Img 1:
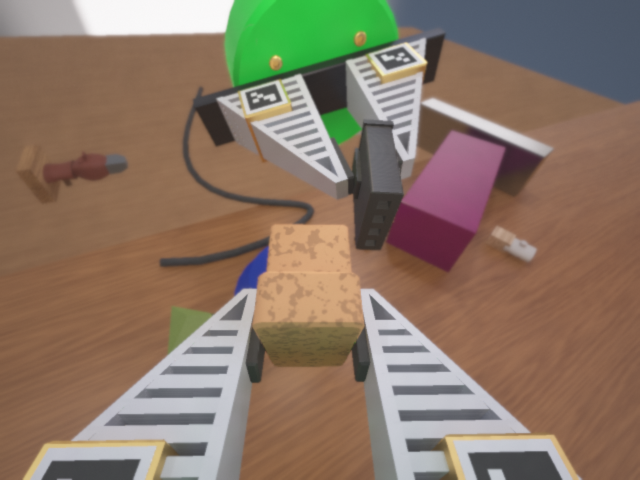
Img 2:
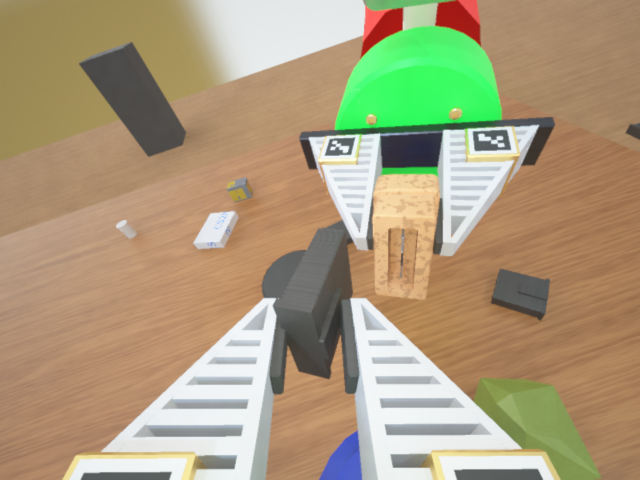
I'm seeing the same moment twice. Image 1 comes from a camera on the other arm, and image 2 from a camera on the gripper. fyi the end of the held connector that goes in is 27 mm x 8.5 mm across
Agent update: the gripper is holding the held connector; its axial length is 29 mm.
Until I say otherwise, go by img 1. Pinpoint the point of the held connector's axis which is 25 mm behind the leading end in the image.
(370, 166)
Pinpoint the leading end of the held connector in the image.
(376, 225)
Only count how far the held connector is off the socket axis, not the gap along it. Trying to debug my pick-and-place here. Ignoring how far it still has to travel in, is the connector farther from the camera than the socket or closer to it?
Closer
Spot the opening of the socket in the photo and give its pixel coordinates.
(309, 262)
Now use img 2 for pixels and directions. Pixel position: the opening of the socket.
(401, 261)
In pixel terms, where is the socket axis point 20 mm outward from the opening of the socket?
(397, 311)
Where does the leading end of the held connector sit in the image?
(336, 262)
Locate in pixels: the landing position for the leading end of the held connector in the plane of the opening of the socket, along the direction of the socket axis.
(342, 244)
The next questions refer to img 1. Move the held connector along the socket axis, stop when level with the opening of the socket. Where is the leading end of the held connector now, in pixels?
(380, 252)
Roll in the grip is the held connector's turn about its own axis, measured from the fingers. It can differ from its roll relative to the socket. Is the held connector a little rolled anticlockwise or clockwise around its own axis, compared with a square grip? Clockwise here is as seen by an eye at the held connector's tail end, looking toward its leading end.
Anticlockwise
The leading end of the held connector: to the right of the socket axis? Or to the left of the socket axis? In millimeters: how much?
Right, 19.8 mm
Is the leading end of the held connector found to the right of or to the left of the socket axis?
Right
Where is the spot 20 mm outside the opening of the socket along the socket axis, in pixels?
(309, 208)
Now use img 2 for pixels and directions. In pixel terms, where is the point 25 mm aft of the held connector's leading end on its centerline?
(310, 330)
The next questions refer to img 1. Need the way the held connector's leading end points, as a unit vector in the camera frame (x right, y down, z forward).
[-0.03, 0.83, -0.56]
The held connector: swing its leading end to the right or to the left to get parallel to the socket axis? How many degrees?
Right, 3°
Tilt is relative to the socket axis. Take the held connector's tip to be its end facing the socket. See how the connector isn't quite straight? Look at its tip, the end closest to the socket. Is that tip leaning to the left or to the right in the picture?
Left
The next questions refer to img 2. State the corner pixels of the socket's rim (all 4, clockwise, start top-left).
(387, 228), (418, 229), (413, 290), (387, 288)
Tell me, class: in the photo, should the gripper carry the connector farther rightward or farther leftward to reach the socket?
It should carry it farther rightward.
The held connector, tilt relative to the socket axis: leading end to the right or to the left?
Right
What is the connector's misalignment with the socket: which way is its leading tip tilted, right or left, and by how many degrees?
Right, 3 degrees
